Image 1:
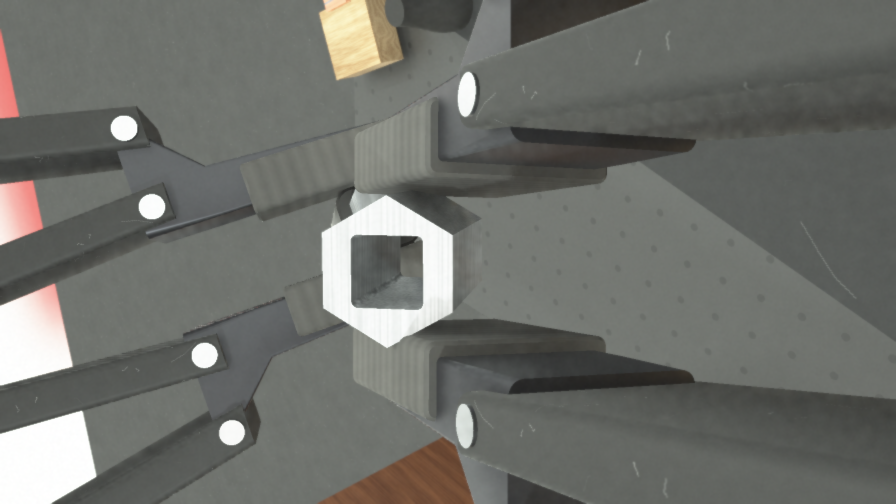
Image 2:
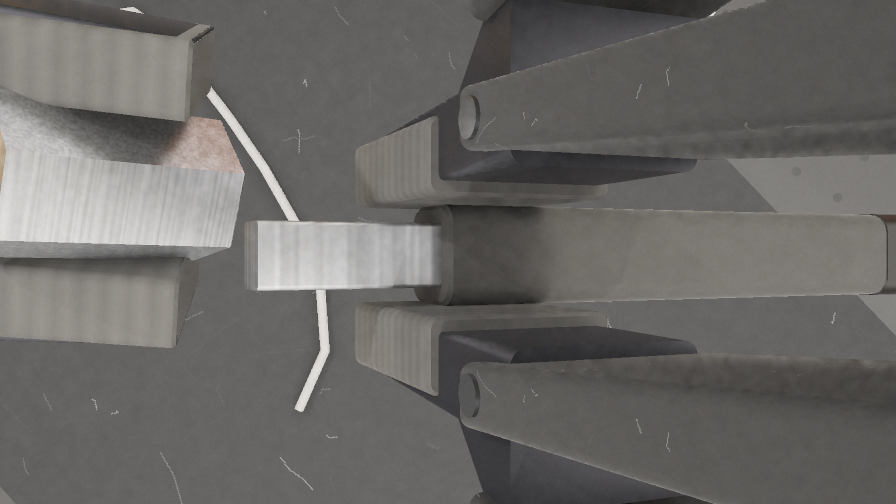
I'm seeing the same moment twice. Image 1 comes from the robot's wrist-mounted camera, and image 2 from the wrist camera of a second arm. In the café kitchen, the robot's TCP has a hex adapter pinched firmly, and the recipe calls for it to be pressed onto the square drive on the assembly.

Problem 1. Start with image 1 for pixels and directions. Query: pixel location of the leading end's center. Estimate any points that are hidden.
(429, 248)

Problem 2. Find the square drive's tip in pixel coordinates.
(388, 206)

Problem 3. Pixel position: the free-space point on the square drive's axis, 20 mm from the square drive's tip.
(399, 197)

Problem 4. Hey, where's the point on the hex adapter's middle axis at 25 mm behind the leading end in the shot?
(394, 268)

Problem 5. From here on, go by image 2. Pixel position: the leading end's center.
(209, 191)

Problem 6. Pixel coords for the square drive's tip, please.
(250, 255)

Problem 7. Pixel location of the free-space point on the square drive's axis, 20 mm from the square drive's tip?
(94, 255)

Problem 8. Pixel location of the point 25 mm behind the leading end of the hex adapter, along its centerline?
(17, 176)

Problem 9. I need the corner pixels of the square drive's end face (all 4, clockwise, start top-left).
(244, 222), (257, 219), (257, 291), (244, 288)

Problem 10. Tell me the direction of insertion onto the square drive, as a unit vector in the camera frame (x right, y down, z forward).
[0.91, 0.00, 0.41]

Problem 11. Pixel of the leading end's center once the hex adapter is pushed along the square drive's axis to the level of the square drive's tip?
(245, 193)

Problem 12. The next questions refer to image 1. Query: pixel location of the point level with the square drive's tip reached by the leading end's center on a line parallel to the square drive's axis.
(425, 248)

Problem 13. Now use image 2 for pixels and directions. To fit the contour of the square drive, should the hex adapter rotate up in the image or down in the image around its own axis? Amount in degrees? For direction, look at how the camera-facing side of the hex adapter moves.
Up, 19°

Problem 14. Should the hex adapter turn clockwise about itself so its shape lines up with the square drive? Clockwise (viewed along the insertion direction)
No

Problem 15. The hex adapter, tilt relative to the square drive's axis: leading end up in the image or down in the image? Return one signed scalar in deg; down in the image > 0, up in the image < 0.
2

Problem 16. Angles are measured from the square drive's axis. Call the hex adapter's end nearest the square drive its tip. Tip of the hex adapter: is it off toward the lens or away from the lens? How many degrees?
Away from the lens, 20°

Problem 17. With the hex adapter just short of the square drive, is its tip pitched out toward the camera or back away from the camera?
Back away from the camera

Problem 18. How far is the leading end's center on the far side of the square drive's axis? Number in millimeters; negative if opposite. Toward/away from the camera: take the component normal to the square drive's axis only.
4.0

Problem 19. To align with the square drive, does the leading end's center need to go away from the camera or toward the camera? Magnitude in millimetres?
Toward, 4.0 mm

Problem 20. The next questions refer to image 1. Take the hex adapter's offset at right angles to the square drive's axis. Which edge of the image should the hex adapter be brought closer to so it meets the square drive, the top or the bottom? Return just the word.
top

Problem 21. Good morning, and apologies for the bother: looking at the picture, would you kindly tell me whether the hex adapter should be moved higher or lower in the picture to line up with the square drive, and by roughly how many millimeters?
Higher, by 7.2 mm
